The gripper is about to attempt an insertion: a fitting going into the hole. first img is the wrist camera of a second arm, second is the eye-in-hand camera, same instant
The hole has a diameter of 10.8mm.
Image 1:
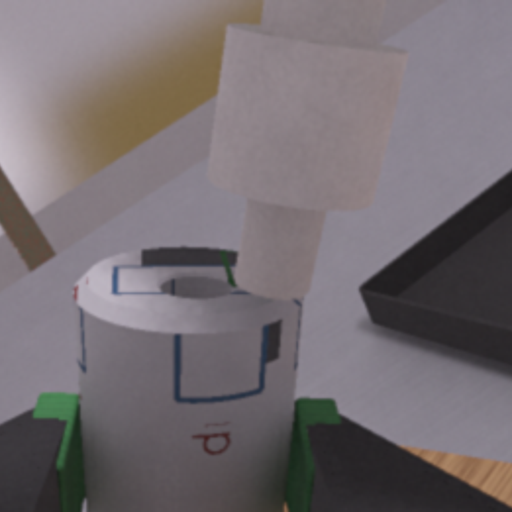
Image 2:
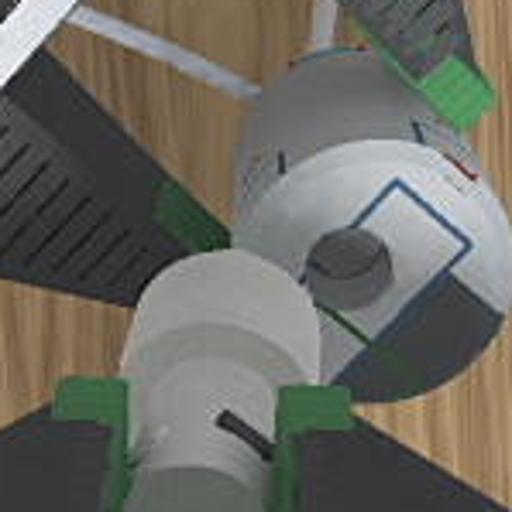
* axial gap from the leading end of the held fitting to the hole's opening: 3.3 mm
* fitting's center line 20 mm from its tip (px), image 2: (221, 367)
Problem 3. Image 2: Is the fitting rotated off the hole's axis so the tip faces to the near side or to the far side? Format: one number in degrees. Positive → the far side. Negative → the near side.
-4
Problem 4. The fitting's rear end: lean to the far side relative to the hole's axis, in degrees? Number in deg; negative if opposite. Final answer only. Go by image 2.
4
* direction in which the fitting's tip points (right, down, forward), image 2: [0.09, -0.56, 0.82]
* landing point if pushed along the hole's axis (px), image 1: (270, 309)
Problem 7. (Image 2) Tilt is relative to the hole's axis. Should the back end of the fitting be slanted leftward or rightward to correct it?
It should be slanted rightward.
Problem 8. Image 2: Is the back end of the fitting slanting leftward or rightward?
It slants leftward.
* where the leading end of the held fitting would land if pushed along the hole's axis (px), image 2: (235, 276)
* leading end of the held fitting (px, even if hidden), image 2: (235, 286)
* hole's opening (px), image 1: (196, 285)
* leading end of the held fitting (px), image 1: (271, 286)
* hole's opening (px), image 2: (348, 271)
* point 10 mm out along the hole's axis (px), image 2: (354, 302)
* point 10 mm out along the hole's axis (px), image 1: (198, 216)
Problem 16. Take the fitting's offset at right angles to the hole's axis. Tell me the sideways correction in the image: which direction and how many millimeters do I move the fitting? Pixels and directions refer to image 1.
Left, 10.6 mm
